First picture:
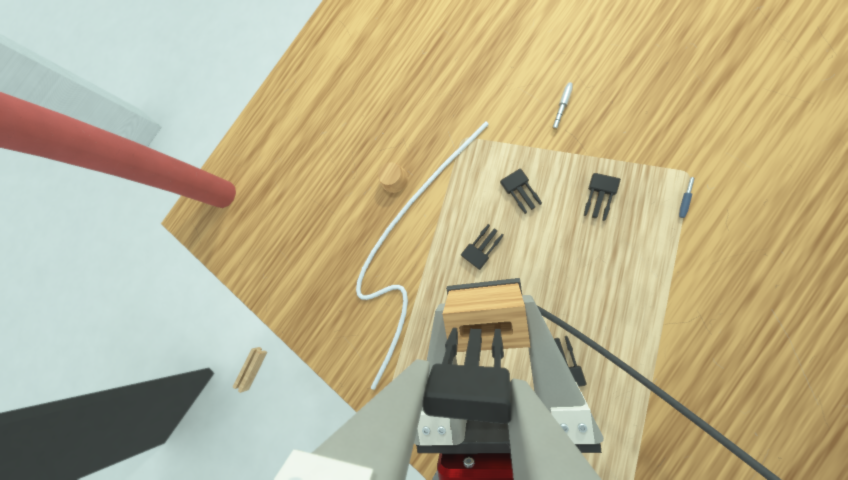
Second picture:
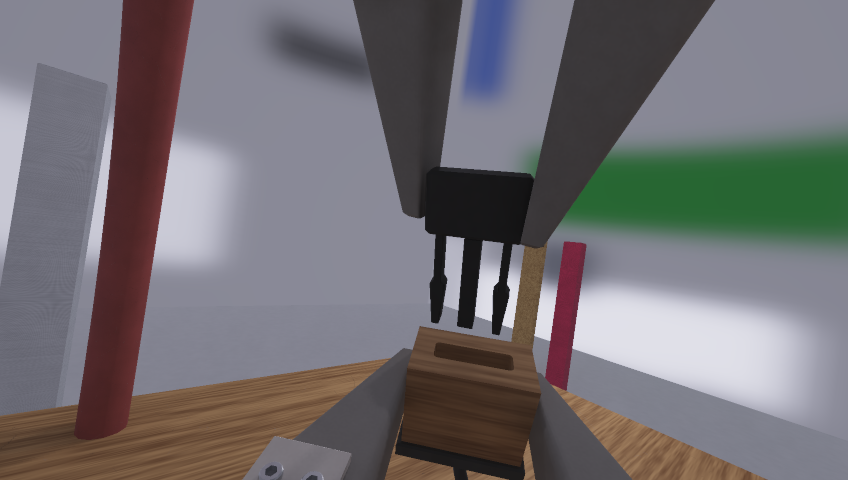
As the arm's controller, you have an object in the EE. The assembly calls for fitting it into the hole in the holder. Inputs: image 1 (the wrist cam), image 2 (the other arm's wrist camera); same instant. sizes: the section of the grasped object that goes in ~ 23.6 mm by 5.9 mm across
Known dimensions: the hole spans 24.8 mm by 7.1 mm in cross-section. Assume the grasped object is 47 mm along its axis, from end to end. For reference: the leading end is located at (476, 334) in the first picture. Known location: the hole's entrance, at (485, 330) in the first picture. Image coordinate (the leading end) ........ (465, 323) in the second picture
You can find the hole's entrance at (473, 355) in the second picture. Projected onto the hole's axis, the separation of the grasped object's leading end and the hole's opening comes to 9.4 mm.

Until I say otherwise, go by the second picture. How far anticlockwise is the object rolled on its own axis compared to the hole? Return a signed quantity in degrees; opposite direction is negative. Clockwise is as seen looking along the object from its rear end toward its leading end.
-6
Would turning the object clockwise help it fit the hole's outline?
No.
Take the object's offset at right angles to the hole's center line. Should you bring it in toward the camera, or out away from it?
In toward the camera
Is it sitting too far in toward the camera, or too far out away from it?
Too far out away from it
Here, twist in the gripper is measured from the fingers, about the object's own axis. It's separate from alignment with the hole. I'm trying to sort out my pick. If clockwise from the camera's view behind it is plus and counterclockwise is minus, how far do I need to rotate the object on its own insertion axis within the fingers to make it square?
12°
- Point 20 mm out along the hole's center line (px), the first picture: (486, 353)
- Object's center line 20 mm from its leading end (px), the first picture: (472, 359)
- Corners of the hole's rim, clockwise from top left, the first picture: (458, 325), (511, 321), (513, 335), (460, 339)
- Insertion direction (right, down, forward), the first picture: [0.18, -0.21, 0.96]
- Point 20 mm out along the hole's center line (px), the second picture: (482, 301)
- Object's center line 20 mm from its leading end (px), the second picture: (471, 266)
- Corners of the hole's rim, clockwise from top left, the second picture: (436, 341), (512, 355), (514, 371), (433, 356)
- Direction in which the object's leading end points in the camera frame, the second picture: [-0.03, 0.93, 0.37]
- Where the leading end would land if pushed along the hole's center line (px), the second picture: (462, 347)
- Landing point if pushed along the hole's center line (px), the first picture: (476, 324)
